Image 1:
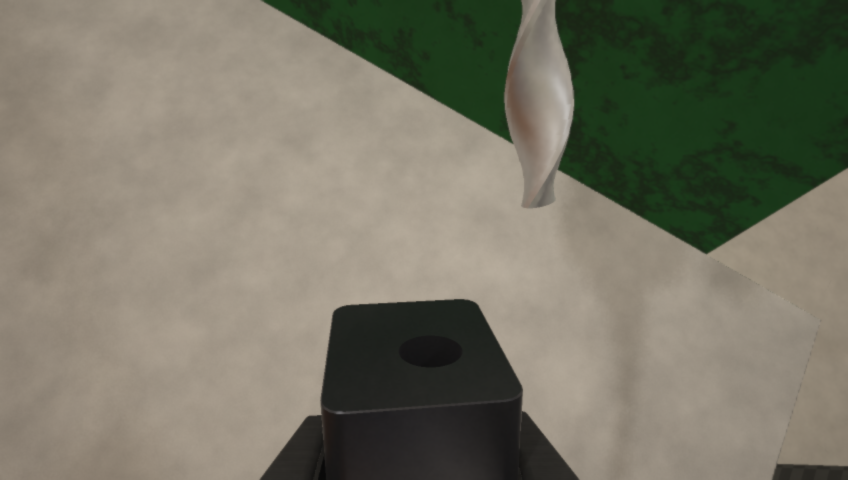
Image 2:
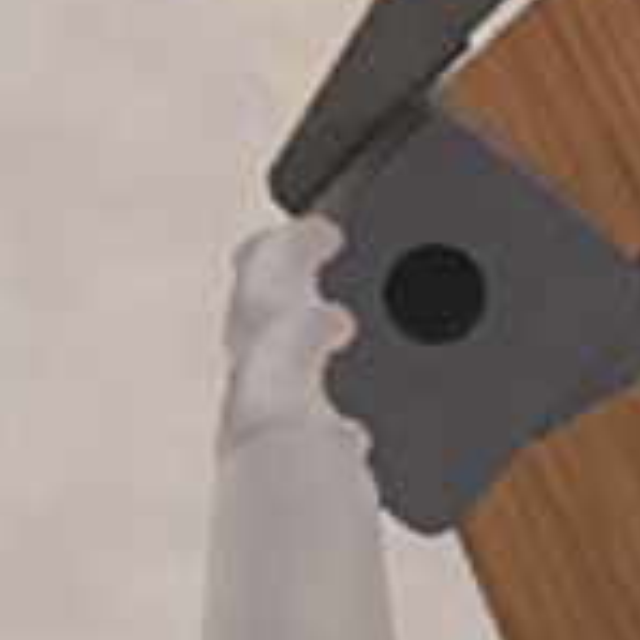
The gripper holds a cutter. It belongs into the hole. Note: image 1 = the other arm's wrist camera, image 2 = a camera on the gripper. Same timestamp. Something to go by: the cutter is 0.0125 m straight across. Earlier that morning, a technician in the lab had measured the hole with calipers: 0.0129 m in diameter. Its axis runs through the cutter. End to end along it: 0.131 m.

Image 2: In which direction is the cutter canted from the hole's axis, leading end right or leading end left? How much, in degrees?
1° left
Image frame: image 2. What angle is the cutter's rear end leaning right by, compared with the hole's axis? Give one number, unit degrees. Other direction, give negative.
1
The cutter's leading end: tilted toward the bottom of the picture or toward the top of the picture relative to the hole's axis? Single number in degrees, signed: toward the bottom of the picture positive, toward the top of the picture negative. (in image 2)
-3
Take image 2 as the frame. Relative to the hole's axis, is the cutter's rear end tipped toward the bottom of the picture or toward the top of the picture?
down
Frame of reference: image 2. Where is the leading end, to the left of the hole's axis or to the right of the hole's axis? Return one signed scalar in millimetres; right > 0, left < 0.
-18.0
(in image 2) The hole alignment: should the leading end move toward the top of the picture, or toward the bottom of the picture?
down
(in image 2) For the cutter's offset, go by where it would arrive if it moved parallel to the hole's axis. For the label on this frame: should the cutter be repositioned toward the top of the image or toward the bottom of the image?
Bottom
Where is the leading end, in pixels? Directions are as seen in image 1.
[538, 202]
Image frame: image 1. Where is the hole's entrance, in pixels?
[430, 350]
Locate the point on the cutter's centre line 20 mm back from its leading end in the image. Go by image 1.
[538, 94]
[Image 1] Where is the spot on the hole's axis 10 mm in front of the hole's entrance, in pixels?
[430, 304]
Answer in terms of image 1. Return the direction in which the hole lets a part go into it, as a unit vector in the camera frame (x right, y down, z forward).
[0.01, 0.96, 0.29]
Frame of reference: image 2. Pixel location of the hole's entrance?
[435, 294]
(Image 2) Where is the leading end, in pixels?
[286, 249]
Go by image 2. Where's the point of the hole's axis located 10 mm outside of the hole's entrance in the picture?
[440, 313]
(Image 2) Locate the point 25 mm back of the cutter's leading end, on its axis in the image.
[288, 316]
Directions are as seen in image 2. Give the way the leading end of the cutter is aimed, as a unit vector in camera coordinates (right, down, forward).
[-0.03, -0.15, 0.99]
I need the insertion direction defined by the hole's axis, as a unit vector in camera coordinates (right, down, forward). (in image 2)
[-0.02, -0.09, 1.00]
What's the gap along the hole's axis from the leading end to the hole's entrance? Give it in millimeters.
29.4 mm
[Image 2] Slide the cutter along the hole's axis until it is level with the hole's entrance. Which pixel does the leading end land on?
[288, 200]
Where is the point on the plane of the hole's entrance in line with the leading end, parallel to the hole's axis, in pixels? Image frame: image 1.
[530, 339]
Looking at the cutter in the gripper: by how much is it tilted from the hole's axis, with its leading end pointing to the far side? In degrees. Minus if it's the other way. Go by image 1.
-1
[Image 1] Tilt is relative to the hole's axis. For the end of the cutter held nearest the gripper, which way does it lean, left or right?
left
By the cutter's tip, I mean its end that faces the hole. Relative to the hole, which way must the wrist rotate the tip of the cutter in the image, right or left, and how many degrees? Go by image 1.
Left, 3 degrees
